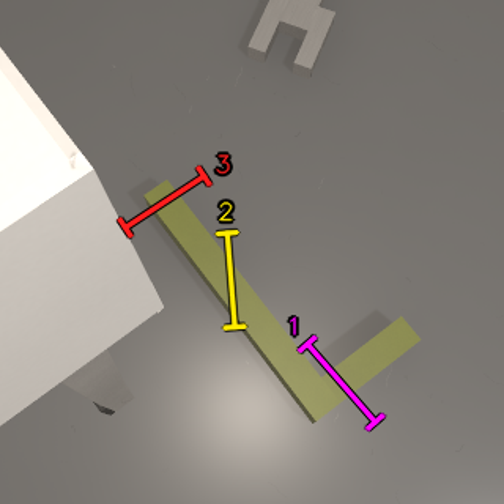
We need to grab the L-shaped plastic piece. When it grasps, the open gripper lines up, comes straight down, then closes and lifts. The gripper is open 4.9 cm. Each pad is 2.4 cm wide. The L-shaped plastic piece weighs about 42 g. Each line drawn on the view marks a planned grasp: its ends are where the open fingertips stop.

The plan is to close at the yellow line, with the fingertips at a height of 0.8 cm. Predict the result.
A finger hits the L-shaped plastic piece on the way in.
